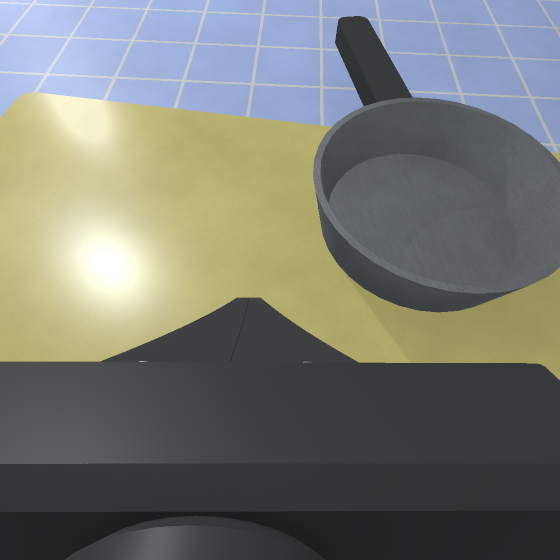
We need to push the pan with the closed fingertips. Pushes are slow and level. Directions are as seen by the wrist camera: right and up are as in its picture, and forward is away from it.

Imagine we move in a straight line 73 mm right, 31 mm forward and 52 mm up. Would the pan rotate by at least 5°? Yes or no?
No

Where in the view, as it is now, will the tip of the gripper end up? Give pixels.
(404, 190)

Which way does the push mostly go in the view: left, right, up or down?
right

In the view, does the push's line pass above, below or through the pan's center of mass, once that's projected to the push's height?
Through it

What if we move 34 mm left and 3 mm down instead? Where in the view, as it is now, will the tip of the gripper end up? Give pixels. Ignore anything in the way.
(163, 309)
